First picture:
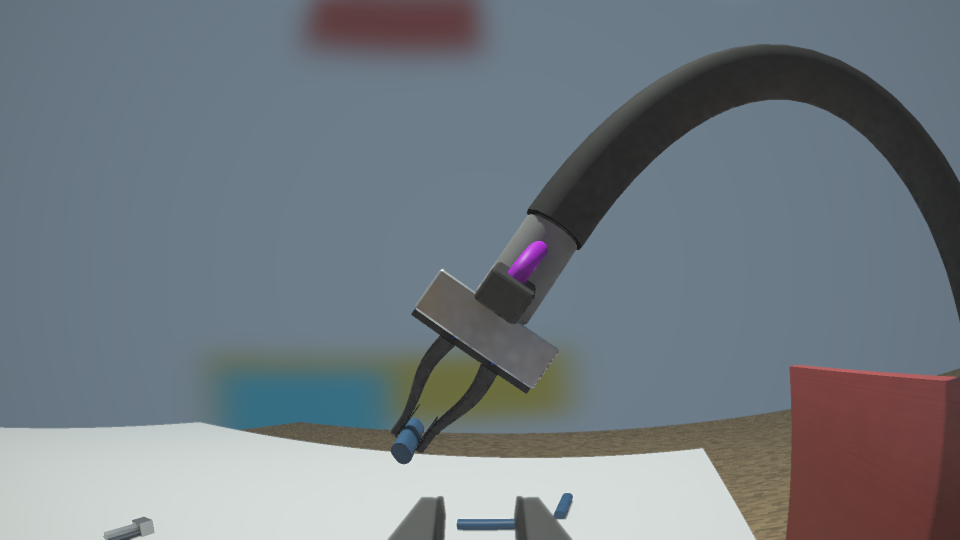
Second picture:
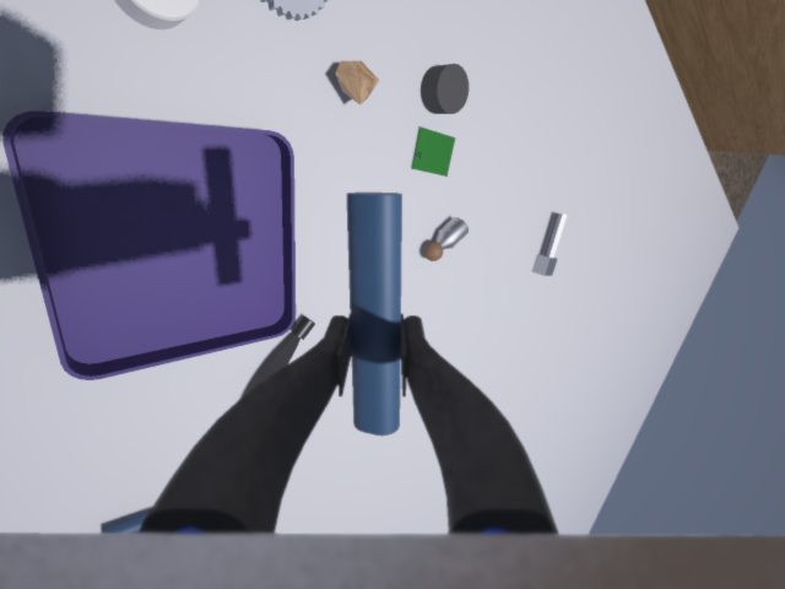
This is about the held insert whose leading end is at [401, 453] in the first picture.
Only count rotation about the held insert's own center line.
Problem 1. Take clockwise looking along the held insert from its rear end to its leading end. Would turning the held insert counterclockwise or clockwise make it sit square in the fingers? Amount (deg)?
19 degrees clockwise
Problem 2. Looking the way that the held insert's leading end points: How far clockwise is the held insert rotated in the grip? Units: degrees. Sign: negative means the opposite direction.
-19
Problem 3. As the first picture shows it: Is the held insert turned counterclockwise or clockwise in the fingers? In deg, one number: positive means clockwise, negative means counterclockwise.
19
